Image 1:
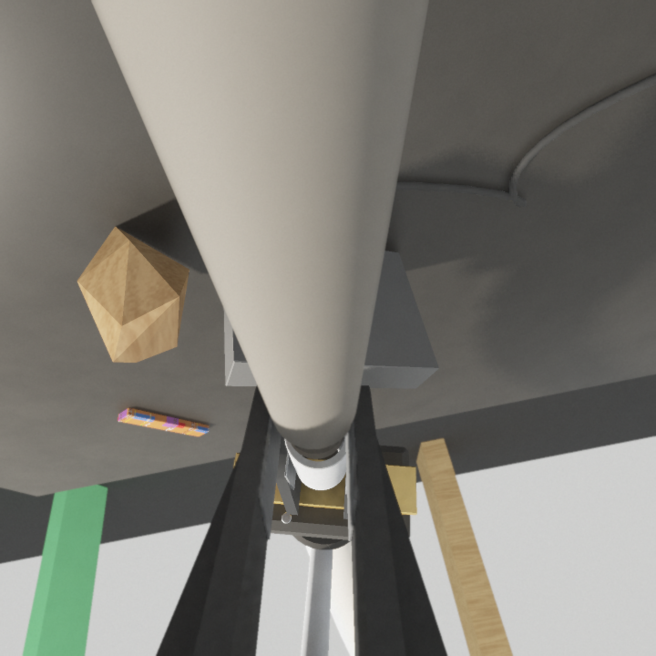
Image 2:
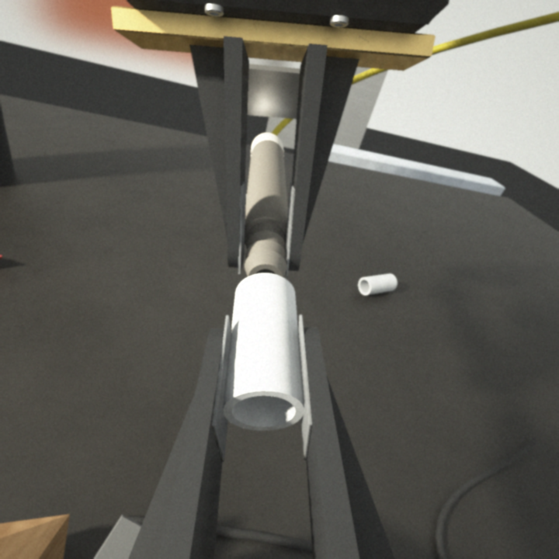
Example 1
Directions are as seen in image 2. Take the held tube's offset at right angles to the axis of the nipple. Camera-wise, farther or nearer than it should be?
Farther
